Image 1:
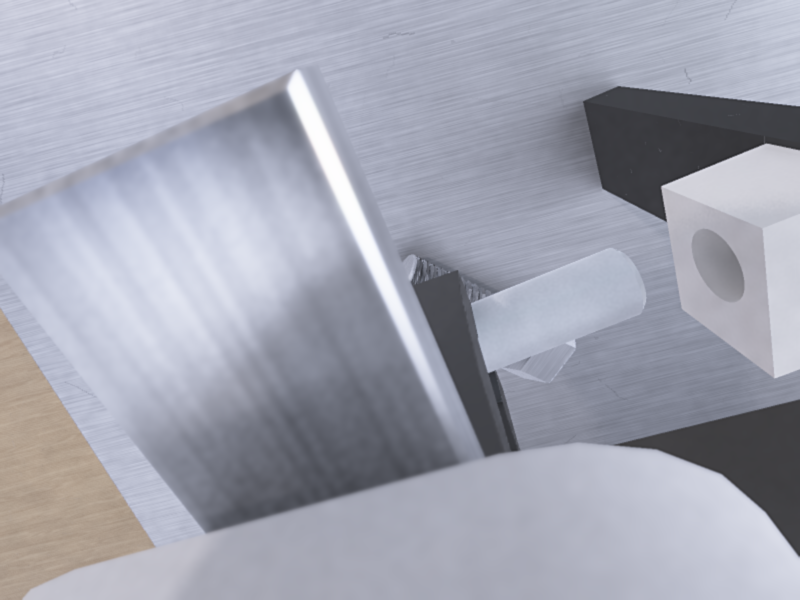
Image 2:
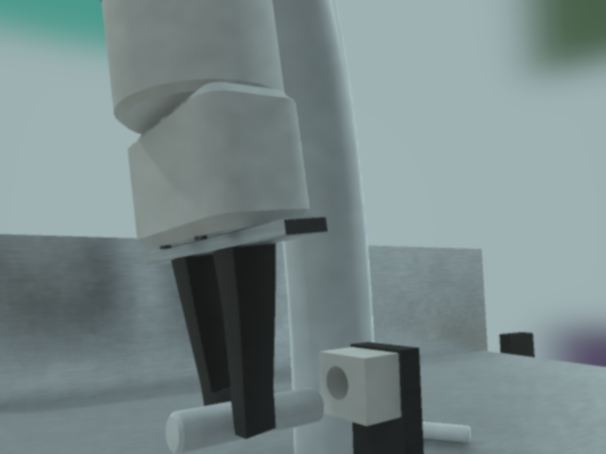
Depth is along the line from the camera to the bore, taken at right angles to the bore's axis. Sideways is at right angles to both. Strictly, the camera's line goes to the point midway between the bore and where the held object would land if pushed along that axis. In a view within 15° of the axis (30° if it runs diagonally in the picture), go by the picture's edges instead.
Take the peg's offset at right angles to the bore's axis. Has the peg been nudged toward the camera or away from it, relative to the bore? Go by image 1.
Away from it
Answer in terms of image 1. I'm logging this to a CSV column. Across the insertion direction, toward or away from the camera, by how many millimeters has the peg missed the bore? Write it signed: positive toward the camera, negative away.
-6.6
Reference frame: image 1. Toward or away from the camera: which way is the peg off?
Away from the camera
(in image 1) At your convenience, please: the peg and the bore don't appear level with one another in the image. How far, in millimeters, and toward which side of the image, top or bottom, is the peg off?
Toward the top, 3.9 mm
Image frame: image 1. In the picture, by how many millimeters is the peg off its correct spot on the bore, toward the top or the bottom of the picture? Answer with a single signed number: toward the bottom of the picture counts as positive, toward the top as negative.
-3.9 mm
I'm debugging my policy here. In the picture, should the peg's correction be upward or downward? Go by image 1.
Downward
